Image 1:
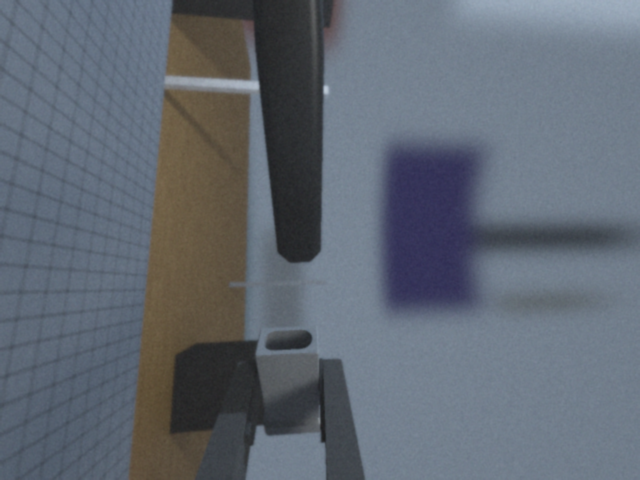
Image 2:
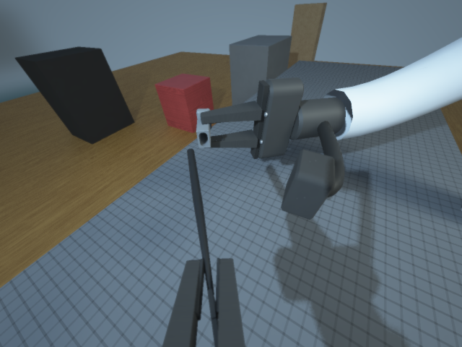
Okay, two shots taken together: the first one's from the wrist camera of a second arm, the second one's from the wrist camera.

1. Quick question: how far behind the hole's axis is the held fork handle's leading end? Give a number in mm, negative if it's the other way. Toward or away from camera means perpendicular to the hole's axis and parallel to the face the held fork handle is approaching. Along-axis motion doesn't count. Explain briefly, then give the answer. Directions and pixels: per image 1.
Image 1: leading end at (299, 259), hole at (288, 339)
Image 2: leading end at (190, 152), hole at (203, 139)
Let g be the gap along the axis, d the offset away from image 1's camera, and s the offset to the right in image 1
s ≈ 5.9 mm
In image 1 it looks 24.3 mm out along the axis: 0.68 g + 0.73 d - 0.03 s = 24.3
In image 2 it looks -10.8 mm across the axis (right is positive): -0.97 d - 0.23 s = -10.8
Solving: g = 25.5 mm, d = 9.7 mm
=> 9.7
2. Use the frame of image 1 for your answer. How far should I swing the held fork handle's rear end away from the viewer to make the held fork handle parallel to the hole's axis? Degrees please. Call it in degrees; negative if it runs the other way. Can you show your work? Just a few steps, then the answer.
If it were straight, the held fork handle would be seen about 60° from end-on
It's seen about 51° from end-on
Its rear end leans 60 - 51 = 9° toward the viewer, so its leading end points away from the viewer
=> 9
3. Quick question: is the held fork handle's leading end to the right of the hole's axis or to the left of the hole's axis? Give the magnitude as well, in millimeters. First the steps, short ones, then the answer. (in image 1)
Leading end at (299, 259), hole at (288, 339)
Gap along the axis ≈ 25.6 mm
Pushed straight in, it lands at (302, 317)
Its miss has a component of 16.4 px to the right
Scale that way ≈ 2.8 px/mm
Offset = 16.4 / 2.8 = 5.9 mm
=> right, 5.9 mm
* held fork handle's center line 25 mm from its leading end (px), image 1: (296, 188)
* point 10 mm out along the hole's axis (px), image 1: (285, 317)
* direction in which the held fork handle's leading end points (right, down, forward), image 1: [-0.02, 0.82, 0.58]
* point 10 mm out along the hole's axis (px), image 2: (203, 145)
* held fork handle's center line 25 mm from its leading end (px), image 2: (193, 171)
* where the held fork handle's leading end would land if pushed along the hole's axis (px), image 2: (192, 136)
